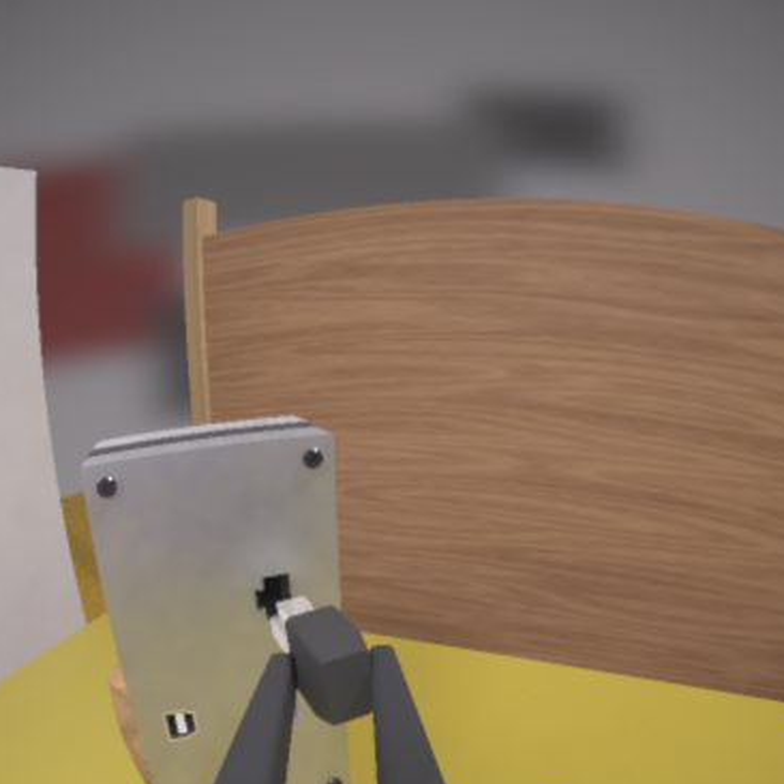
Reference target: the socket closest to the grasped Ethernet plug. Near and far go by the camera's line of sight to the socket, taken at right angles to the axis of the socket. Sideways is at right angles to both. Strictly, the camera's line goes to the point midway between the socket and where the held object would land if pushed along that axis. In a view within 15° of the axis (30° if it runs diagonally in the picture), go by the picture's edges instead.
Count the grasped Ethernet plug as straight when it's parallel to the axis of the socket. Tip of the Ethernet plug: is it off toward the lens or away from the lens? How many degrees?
Toward the lens, 2°
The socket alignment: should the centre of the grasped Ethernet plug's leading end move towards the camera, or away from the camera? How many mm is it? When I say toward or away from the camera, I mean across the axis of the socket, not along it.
3.7 mm towards
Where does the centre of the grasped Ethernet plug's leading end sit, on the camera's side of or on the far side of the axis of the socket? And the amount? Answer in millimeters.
3.7 mm to the far side
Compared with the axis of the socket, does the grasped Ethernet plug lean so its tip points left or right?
left
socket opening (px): (277, 596)
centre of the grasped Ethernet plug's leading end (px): (293, 620)
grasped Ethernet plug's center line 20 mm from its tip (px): (322, 656)
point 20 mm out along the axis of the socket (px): (295, 629)
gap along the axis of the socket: 8.6 mm
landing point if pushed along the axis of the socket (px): (285, 607)
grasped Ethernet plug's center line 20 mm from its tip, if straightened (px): (313, 658)
